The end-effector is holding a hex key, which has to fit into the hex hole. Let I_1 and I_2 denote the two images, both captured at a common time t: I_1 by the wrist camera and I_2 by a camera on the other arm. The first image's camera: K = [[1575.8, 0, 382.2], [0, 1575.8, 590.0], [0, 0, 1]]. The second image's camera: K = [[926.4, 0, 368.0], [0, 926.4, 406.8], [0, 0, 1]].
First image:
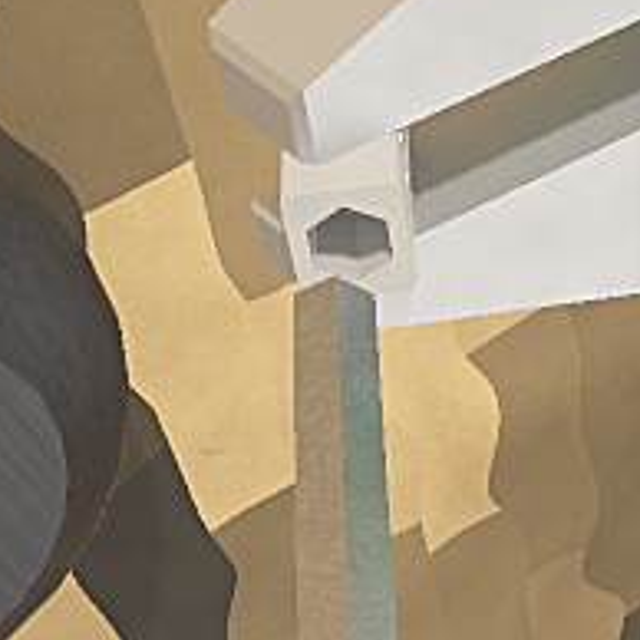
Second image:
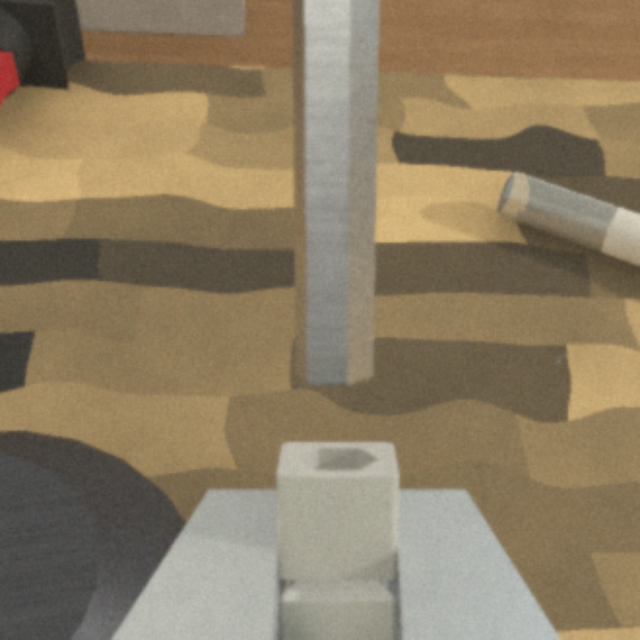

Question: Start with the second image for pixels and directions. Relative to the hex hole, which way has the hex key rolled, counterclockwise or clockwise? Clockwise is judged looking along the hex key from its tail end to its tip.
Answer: clockwise

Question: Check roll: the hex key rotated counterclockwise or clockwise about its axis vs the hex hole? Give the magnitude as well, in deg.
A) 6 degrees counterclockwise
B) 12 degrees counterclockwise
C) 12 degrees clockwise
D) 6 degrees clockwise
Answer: C

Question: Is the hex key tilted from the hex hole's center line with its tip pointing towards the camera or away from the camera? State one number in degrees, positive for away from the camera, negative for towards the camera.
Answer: 1

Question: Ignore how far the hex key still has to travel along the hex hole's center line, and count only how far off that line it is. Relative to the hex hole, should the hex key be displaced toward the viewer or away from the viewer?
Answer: Toward the viewer

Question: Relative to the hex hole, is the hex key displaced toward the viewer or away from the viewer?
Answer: Away from the viewer

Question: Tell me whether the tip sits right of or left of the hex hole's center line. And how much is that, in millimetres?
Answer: left, 0.3 mm

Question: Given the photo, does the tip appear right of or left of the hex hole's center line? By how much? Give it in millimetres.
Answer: left, 0.3 mm
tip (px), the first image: (333, 308)
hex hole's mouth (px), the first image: (350, 244)
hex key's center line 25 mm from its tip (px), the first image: (343, 581)
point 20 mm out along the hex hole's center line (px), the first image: (353, 440)
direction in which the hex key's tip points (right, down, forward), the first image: [-0.04, -0.76, 0.65]
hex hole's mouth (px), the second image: (338, 458)
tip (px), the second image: (334, 377)
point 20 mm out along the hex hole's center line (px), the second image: (338, 207)
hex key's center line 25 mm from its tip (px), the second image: (335, 46)
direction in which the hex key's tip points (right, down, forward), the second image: [-0.01, 0.96, 0.29]
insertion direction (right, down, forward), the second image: [-0.01, 0.96, 0.27]
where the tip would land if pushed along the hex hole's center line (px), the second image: (334, 453)
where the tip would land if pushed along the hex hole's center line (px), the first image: (333, 251)
